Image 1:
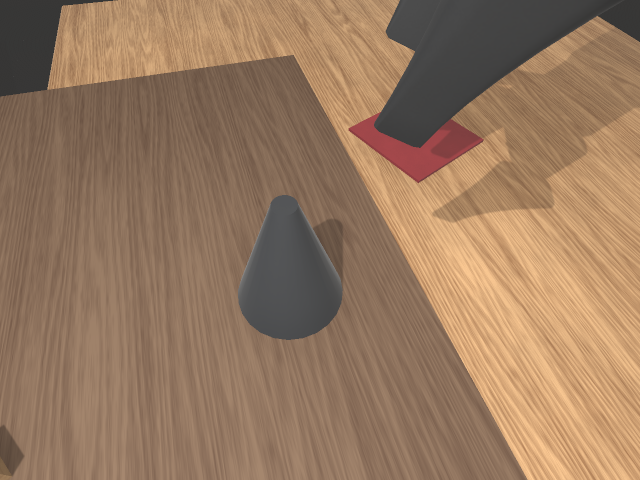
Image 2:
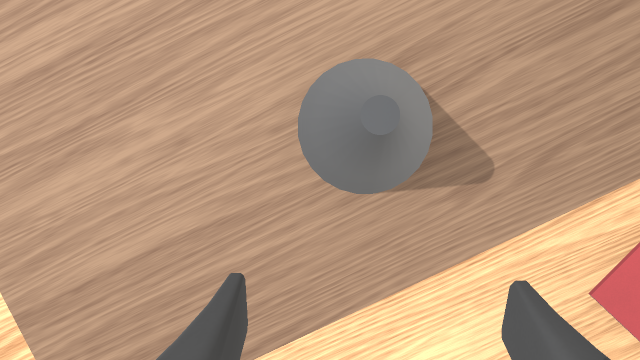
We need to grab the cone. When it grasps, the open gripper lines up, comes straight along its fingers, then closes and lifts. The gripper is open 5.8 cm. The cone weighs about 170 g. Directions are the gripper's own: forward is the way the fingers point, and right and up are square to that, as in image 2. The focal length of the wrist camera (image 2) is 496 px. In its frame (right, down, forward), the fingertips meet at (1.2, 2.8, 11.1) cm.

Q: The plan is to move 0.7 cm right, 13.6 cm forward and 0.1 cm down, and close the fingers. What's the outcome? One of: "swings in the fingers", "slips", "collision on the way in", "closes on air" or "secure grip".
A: secure grip

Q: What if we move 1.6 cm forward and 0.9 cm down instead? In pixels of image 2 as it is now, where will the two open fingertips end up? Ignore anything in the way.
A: (258, 291) and (480, 297)
